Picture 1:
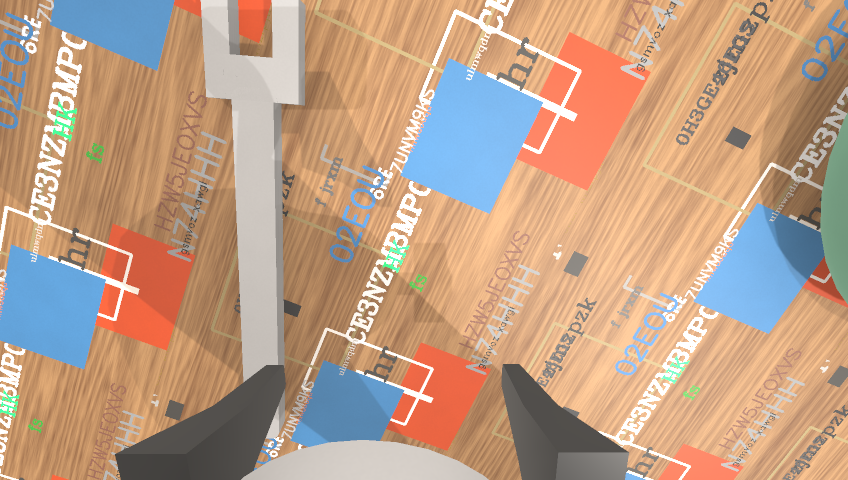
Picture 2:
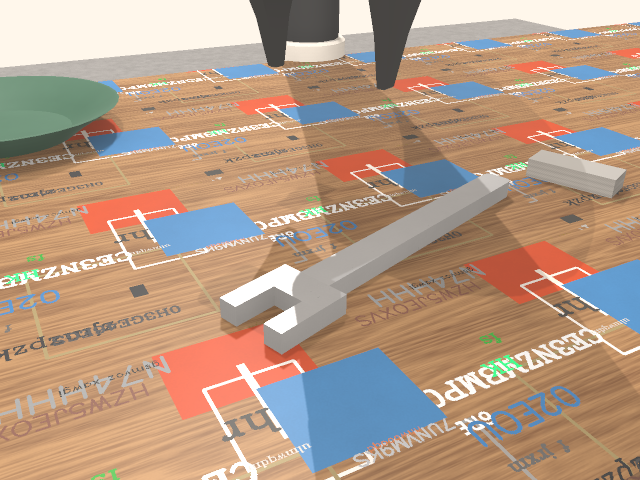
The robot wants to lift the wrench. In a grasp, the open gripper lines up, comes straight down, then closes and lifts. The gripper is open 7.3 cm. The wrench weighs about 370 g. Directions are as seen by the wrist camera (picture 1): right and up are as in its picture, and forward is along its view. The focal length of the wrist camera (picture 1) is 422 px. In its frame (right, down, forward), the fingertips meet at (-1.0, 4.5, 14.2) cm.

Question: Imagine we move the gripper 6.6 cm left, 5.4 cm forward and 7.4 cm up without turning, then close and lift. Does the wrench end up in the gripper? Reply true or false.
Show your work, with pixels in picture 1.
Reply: Open fingertips: (180, 178) and (337, 178)
Their height above the table: 0.6 cm
Way in: clear.
The fingers overlap it by 0.5 cm from their tips.
Width at the pads: 1.8 cm
Once gripped, the pads press on it about 5° from head-on.
Weight: about 370 g
Center of mass: (260, 224), 2.2 cm horizontally from the middle of where it's gripped
The pads can hold that.
Answer: true

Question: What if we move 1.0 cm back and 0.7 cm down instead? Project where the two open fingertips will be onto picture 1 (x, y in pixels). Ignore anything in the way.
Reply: (274, 406) and (507, 405)

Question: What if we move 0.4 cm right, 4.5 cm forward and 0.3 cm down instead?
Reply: (327, 350) and (492, 349)
